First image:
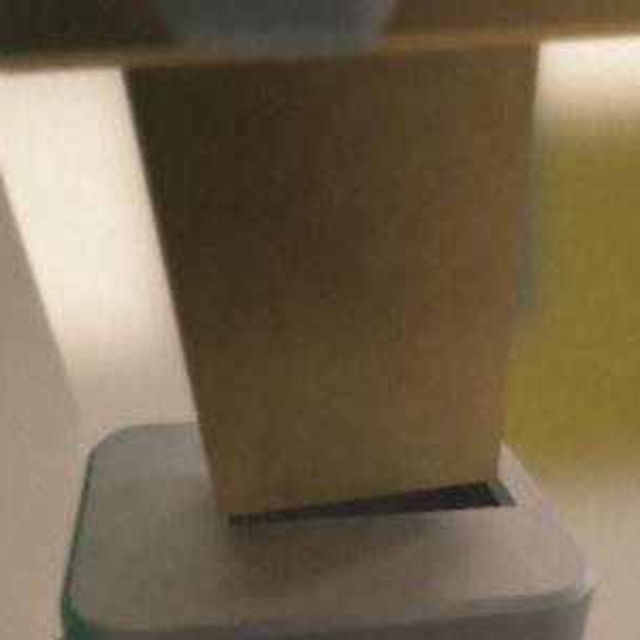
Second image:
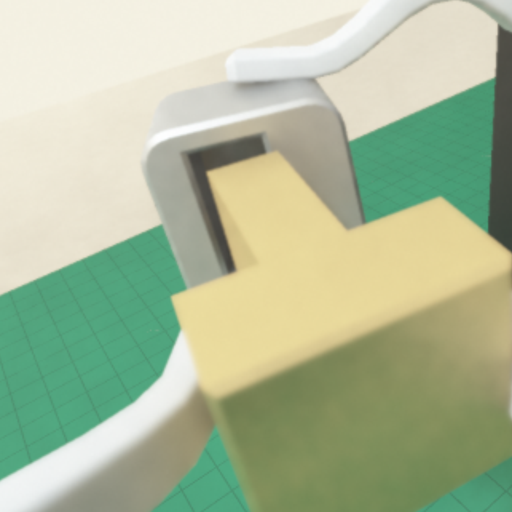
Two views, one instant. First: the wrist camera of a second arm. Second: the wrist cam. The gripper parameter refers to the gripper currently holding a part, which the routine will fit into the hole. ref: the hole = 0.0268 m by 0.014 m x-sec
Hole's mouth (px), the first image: [359, 475]
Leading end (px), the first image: [351, 463]
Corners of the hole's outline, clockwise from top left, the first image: [222, 450], [464, 439], [505, 501], [229, 519]
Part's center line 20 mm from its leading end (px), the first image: [339, 274]
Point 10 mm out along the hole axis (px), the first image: [363, 383]
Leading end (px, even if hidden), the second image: [257, 218]
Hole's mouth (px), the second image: [244, 210]
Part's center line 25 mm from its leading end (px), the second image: [300, 286]
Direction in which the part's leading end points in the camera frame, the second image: [-0.48, -0.43, 0.76]
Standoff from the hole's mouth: 2 mm
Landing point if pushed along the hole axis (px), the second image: [256, 213]
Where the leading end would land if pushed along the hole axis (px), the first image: [350, 484]
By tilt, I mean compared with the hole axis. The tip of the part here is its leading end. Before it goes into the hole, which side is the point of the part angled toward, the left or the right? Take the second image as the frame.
It's angled toward the left.
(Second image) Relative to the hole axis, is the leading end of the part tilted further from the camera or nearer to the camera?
Nearer
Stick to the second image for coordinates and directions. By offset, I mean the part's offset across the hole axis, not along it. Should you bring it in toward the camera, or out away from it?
In toward the camera
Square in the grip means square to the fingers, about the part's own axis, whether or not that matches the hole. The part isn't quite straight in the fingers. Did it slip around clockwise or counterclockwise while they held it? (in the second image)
It slipped around counterclockwise, 8 degrees.
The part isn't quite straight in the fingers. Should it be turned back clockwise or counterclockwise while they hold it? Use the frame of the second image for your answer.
It should be turned back clockwise, 8 degrees.
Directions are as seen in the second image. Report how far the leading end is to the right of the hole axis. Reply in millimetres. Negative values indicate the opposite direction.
2
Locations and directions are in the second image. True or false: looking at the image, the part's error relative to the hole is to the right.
True
